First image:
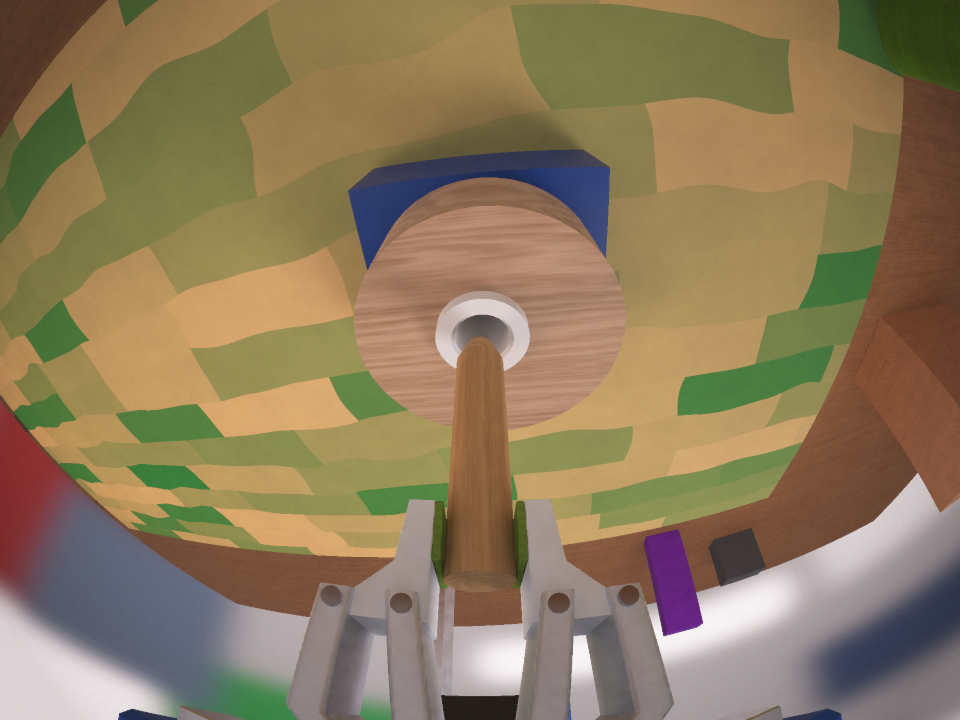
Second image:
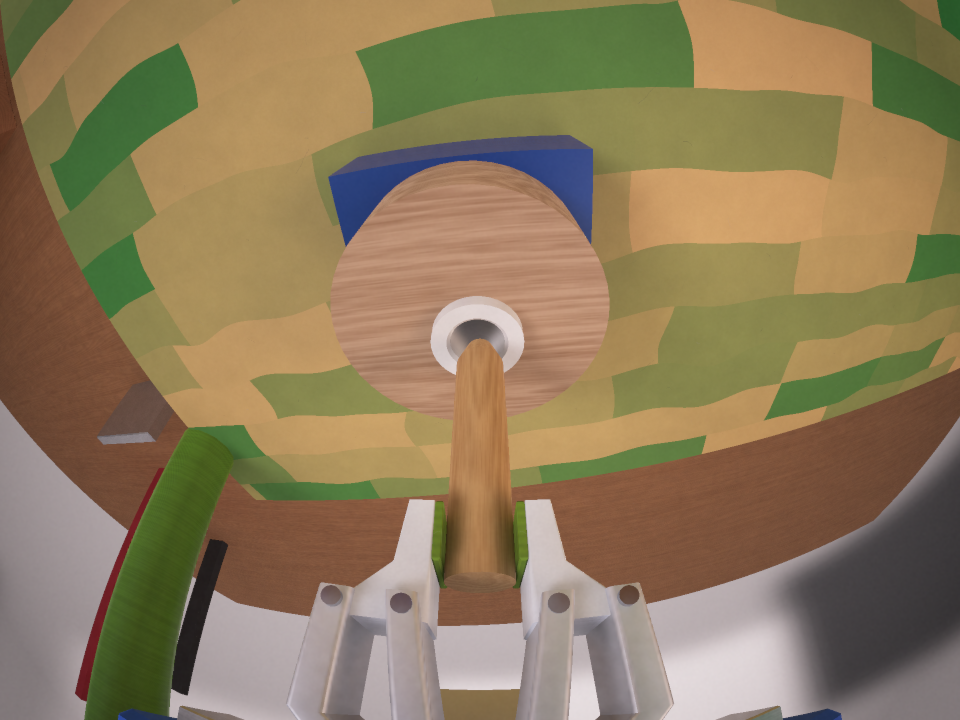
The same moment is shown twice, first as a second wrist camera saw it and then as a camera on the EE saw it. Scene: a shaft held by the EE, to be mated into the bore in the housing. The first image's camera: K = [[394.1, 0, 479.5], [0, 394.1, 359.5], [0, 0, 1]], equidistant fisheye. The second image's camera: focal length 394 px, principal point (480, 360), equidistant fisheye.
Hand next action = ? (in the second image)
It's lined up and straight, so slide it straight in.
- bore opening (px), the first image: (482, 339)
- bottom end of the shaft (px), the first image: (479, 347)
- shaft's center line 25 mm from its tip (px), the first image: (479, 391)
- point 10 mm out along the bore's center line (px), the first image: (482, 355)
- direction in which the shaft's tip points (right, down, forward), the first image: [0.00, -0.63, 0.77]
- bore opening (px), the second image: (477, 344)
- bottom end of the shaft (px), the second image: (480, 348)
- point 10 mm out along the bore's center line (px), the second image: (477, 360)
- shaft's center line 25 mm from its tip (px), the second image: (480, 393)
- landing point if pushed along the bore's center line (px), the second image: (480, 343)
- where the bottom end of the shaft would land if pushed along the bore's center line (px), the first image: (479, 341)
